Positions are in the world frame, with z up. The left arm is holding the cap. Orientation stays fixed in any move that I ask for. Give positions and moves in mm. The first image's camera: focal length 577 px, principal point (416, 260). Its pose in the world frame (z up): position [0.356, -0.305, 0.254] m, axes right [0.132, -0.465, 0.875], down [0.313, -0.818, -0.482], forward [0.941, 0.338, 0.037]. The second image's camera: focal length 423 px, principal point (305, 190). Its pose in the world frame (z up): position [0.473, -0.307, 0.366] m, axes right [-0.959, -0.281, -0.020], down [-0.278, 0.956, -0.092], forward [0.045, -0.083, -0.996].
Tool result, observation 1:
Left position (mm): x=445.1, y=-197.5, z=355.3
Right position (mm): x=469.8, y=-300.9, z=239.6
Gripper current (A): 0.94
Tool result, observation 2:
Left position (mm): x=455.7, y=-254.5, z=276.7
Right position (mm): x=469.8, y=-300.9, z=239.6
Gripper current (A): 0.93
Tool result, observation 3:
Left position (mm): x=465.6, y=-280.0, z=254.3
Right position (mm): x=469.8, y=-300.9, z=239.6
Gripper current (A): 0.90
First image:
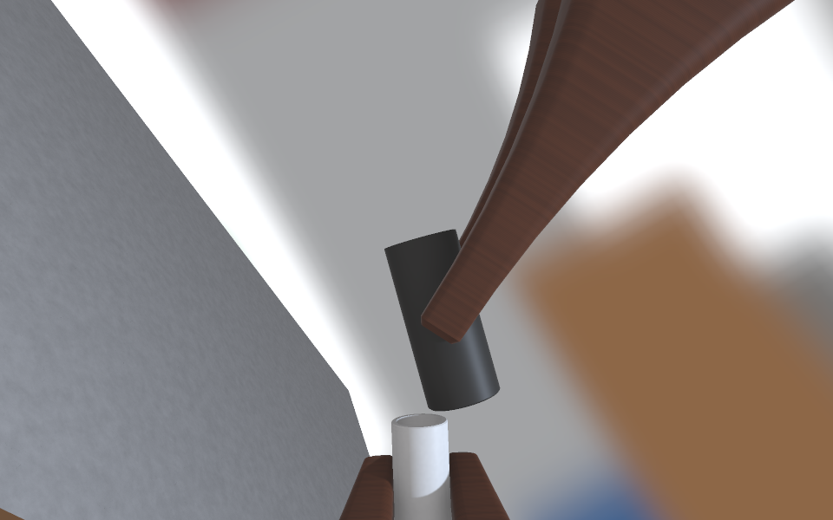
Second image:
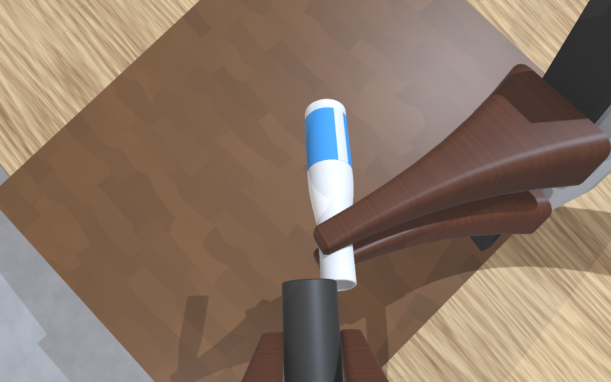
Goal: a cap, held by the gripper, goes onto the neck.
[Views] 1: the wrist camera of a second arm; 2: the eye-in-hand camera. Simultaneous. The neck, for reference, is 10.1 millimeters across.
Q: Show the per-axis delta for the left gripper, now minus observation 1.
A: x=20.5, y=-82.5, z=-101.0
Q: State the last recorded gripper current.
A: 0.90 A
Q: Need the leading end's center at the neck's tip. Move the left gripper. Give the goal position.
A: x=457.0, y=-280.3, z=245.4
